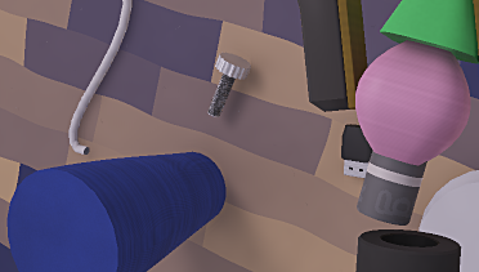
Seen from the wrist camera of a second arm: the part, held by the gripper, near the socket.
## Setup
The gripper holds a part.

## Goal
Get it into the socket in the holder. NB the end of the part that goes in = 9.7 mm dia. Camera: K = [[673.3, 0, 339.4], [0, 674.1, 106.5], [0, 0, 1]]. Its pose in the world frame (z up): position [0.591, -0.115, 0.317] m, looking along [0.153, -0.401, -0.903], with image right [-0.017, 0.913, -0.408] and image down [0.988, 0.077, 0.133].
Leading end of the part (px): x=382, y=216
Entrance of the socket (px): x=409, y=239
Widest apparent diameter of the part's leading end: 52 px
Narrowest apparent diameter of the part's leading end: 10 px
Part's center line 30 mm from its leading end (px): x=430, y=51
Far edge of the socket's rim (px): x=409, y=234
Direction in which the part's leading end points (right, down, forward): [-0.27, 0.96, 0.05]
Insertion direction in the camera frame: [-0.07, 1.00, 0.02]
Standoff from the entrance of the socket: 3.5 mm
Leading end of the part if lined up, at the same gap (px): x=411, y=220
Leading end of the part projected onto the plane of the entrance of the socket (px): x=380, y=236
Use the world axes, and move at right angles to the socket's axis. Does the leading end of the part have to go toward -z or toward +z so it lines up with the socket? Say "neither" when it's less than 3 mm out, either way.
neither
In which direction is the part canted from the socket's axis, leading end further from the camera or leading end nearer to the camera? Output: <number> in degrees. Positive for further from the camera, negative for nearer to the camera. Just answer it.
0.1
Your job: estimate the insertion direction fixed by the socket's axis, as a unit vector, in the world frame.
[0.99, 0.00, 0.14]
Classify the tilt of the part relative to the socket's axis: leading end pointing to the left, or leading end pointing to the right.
Left
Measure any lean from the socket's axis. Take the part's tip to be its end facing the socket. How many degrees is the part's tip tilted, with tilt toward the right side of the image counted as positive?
-11.7°
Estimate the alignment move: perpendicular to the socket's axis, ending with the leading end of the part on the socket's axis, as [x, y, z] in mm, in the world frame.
[0.1, 5.1, -0.7]
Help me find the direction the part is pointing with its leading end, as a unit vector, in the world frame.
[0.96, -0.19, 0.20]
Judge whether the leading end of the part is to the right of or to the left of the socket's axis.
Left
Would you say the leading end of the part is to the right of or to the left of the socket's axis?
Left
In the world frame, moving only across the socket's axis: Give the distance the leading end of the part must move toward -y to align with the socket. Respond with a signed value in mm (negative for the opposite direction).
-5.1
